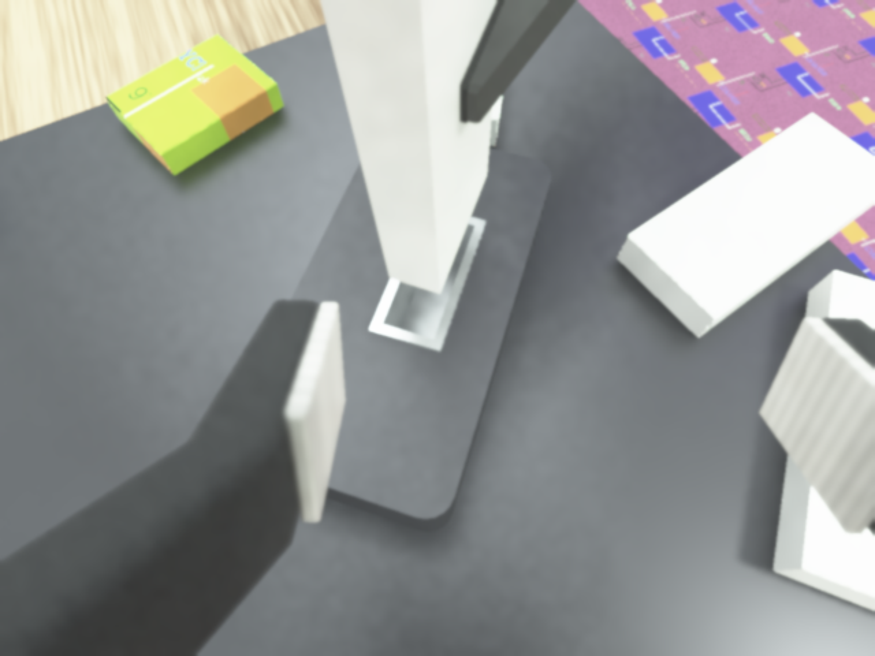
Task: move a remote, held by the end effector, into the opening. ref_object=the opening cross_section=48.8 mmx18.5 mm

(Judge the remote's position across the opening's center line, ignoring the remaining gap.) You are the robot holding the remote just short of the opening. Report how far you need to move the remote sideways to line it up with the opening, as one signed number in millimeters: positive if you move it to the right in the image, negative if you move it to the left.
-4 mm
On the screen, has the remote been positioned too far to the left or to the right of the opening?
It has been positioned too far to the right.
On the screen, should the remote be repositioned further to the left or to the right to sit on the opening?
It should be repositioned further to the left.
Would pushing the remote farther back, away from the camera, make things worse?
Yes
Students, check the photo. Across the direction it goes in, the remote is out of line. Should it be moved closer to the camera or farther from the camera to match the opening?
Closer
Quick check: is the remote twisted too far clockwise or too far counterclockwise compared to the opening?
clockwise
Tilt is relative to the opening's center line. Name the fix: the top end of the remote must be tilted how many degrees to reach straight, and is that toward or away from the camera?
5 degrees away from the camera
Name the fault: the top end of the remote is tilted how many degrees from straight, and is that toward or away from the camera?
5 degrees toward the camera
